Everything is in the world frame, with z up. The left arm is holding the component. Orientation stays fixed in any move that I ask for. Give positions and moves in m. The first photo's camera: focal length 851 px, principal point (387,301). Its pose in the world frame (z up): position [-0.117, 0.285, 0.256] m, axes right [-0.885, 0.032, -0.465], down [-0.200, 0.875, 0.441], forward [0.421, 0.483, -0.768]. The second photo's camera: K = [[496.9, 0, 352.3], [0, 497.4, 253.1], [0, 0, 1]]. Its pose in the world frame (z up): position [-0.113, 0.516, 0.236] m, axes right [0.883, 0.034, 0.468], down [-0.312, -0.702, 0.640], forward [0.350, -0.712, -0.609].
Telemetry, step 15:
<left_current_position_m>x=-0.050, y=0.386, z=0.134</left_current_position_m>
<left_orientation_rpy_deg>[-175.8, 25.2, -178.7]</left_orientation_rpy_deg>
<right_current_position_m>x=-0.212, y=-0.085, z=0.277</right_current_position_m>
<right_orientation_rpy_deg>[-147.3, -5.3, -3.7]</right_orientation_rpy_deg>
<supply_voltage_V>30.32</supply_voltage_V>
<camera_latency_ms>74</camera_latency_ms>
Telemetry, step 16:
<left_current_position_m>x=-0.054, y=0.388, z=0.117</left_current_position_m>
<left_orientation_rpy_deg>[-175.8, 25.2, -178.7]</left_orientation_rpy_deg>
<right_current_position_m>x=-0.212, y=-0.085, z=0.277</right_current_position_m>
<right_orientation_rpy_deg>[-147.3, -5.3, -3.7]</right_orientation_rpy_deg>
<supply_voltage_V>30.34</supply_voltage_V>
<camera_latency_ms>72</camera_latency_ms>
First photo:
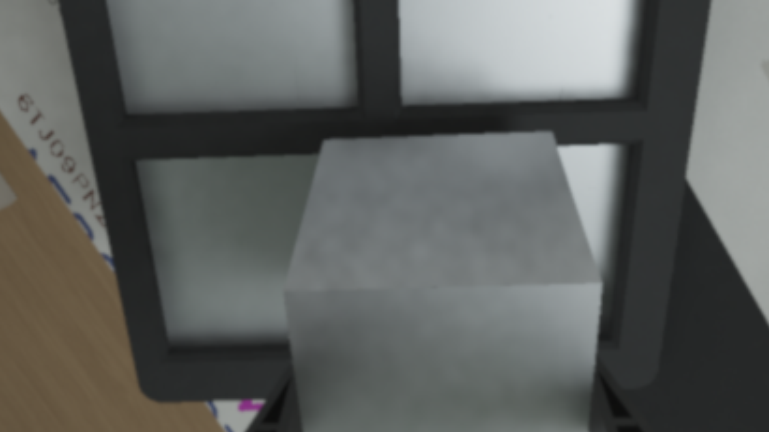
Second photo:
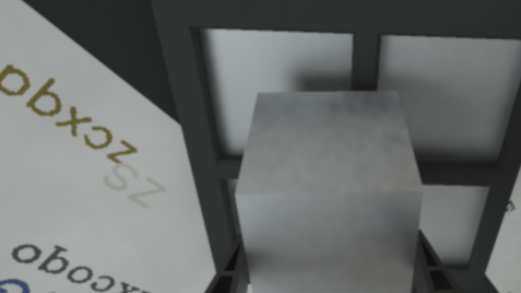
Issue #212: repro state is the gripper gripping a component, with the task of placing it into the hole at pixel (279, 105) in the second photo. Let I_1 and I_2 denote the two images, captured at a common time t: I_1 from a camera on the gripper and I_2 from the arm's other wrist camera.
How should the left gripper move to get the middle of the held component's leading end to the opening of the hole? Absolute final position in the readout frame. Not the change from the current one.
x=-0.067, y=0.402, z=0.092
